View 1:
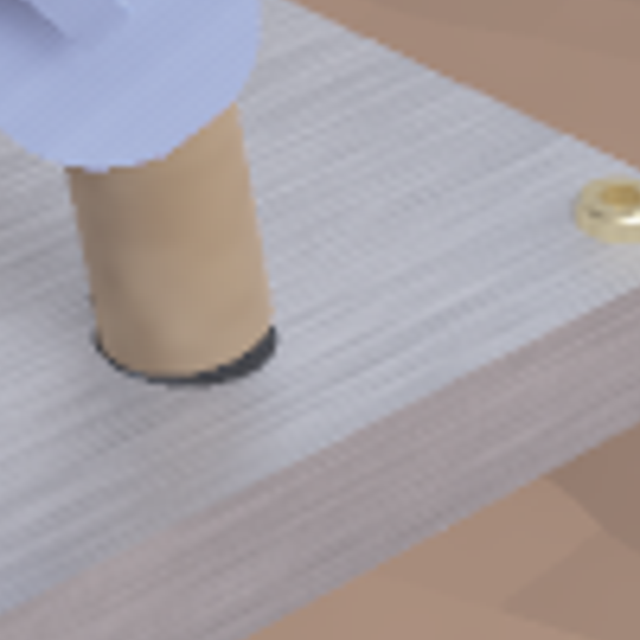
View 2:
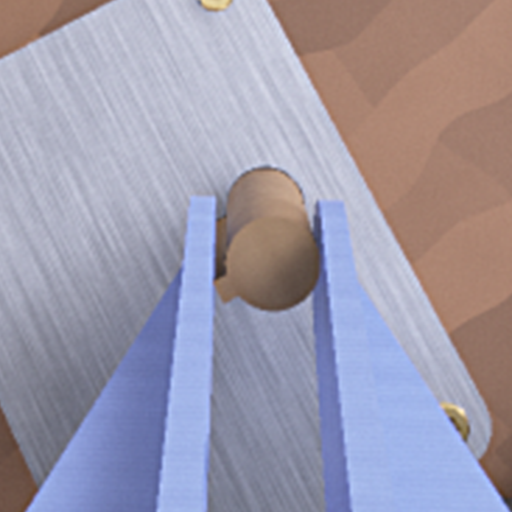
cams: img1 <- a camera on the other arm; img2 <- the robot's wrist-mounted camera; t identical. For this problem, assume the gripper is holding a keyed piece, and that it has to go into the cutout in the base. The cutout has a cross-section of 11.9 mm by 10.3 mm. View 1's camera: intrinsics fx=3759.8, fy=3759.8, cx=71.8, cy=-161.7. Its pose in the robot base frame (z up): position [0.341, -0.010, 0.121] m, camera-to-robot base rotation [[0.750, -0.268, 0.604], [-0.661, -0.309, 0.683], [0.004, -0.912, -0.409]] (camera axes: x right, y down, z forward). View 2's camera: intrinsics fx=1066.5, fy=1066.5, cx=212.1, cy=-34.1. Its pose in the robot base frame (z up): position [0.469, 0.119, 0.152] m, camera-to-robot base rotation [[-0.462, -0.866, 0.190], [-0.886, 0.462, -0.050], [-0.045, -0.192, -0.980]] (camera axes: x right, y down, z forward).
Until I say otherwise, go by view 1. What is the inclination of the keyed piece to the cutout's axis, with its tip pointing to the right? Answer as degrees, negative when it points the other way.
10

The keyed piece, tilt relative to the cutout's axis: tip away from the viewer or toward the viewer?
Away

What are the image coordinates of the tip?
(186,320)

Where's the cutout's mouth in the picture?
(185,337)

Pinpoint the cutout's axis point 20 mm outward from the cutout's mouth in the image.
(191,16)

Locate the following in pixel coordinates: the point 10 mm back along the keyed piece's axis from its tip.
(157,172)

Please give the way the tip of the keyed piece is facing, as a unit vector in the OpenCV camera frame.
[0.17, 0.87, 0.47]

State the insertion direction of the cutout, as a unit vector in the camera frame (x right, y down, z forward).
[0.00, 0.91, 0.41]

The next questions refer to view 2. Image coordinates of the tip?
(265,206)

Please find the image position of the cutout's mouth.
(265,206)

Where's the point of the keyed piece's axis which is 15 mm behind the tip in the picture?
(269,235)

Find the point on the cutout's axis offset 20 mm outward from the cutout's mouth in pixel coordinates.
(266,212)

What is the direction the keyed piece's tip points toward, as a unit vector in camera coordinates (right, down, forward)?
[0.02, 0.01, 1.00]

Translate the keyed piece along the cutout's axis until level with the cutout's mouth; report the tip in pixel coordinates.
(265,206)

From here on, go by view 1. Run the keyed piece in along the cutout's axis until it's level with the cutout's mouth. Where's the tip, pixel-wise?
(185,336)
